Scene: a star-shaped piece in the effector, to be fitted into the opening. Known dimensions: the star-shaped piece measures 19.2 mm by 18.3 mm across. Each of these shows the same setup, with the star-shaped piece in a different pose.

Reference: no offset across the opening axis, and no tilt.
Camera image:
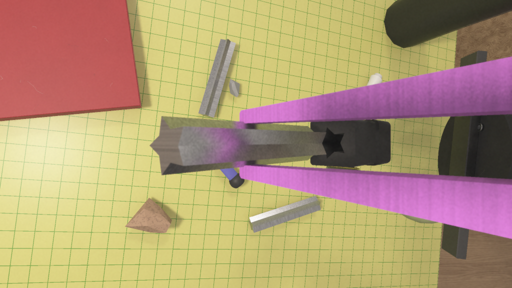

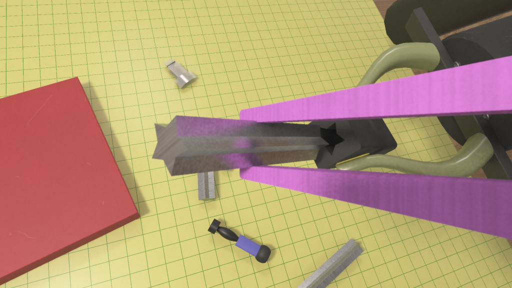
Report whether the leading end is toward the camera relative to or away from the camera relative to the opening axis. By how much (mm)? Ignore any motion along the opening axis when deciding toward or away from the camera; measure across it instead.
3.1 mm away
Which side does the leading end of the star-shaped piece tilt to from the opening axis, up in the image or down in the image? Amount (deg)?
0.3° up
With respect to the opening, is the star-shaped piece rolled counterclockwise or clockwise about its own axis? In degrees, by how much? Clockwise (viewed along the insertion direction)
1.2° clockwise
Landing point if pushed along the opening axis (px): (323, 141)
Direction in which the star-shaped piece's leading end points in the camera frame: [0.62, 0.00, 0.78]

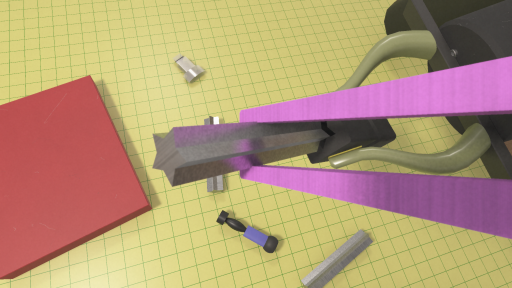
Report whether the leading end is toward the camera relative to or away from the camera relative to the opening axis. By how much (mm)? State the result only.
2.3 mm toward
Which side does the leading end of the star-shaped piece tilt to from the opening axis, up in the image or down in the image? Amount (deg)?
3.0° up
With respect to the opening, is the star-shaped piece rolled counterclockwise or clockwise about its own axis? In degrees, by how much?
2.1° clockwise
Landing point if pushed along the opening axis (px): (323, 133)
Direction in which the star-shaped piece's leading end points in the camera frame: [0.63, -0.09, 0.77]

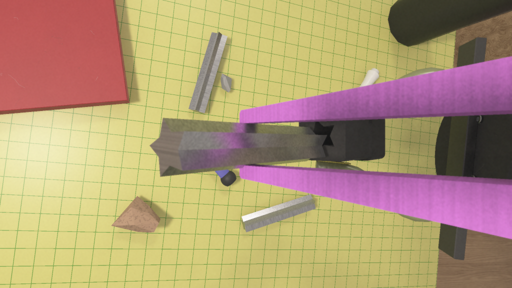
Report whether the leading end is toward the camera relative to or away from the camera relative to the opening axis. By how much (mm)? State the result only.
0.3 mm away
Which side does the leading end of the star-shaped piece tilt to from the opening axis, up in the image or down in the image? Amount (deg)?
0.0°
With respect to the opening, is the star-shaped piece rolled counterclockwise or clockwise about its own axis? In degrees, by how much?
4.6° clockwise
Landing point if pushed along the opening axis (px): (320, 144)
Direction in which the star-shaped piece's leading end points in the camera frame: [0.62, 0.00, 0.78]

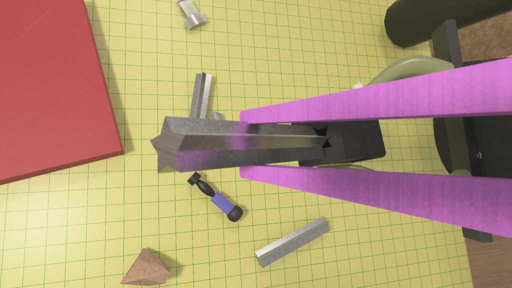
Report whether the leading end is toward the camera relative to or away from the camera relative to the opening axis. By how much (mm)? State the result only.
0.5 mm toward
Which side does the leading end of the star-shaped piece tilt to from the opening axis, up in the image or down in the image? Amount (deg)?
0.0°
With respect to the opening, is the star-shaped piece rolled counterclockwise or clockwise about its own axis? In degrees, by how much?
25.5° clockwise
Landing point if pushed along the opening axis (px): (317, 144)
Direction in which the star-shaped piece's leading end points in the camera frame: [0.63, 0.00, 0.78]

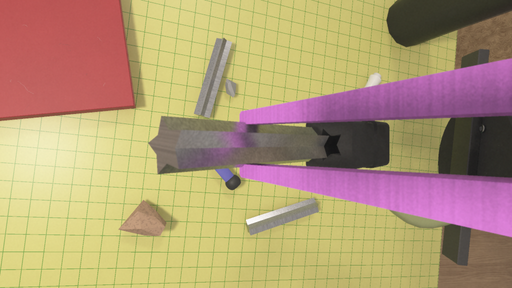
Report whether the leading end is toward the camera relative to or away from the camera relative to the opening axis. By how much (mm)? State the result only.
0.0 mm
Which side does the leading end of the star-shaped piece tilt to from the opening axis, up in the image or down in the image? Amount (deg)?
0.5° down
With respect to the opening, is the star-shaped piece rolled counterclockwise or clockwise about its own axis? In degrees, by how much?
5.8° clockwise
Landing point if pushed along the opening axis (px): (327, 144)
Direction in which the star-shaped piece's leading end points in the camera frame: [0.64, 0.01, 0.76]

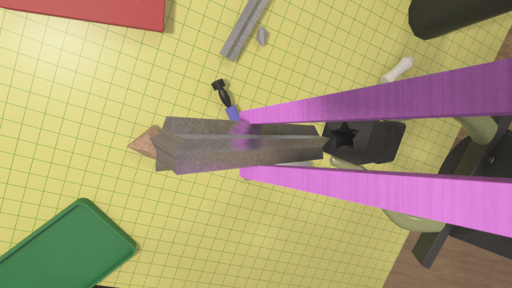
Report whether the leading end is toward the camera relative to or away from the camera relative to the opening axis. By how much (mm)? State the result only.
4.7 mm away
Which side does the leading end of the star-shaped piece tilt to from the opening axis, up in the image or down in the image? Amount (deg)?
0.4° up
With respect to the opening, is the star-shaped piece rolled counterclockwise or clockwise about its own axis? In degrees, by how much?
0.3° clockwise
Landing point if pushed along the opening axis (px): (337, 143)
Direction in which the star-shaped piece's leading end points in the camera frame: [0.64, 0.00, 0.77]
